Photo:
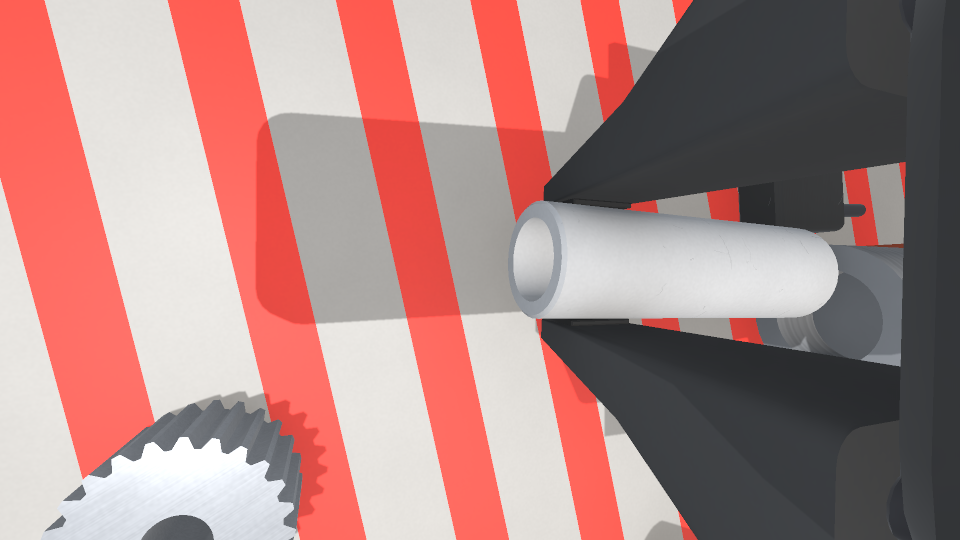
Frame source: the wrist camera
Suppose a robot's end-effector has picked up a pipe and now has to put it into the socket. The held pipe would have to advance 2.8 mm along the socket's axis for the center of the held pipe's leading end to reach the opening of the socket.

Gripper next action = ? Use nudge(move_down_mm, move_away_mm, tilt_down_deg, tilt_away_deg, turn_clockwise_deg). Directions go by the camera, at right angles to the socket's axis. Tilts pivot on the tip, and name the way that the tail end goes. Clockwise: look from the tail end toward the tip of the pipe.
nudge(12.1, -7.0, 1, 2, 0)

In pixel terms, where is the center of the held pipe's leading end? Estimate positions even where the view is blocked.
[787, 272]

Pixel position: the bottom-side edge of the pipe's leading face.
[788, 317]

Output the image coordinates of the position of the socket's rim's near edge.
[882, 319]

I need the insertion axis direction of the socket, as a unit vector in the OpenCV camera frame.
[0.94, 0.01, 0.33]

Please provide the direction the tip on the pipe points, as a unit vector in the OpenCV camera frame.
[0.93, 0.04, 0.36]

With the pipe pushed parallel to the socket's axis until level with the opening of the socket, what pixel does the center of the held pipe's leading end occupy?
[794, 272]
